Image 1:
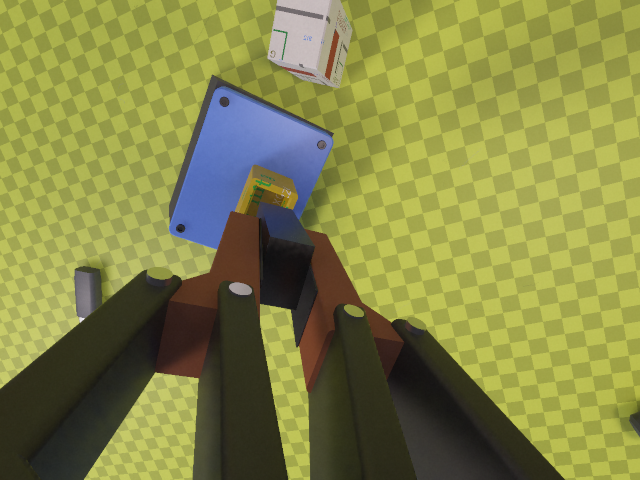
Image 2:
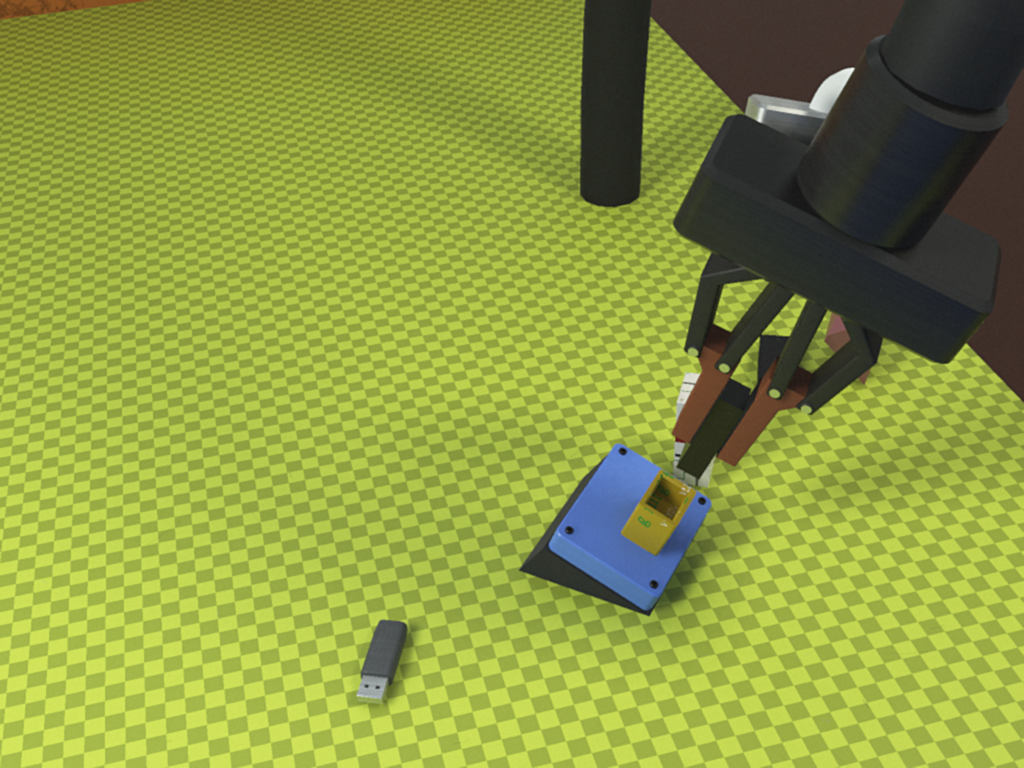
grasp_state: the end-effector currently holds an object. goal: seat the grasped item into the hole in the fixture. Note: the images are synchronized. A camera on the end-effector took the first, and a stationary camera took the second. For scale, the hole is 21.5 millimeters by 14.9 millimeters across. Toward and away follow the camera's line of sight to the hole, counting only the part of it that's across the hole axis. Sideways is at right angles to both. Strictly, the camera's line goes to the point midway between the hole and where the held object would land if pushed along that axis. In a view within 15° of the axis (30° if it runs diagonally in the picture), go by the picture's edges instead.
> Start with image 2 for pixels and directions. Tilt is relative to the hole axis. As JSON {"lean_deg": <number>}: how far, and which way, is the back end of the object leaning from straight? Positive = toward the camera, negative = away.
{"lean_deg": -7}

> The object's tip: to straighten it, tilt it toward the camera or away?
Away, by 7°.

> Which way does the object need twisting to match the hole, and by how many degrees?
Clockwise, 7°

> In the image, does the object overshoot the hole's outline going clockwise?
No.

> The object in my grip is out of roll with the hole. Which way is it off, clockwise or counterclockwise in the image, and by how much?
Counterclockwise, by 7°.

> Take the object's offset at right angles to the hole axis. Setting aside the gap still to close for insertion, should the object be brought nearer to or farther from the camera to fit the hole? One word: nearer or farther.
nearer
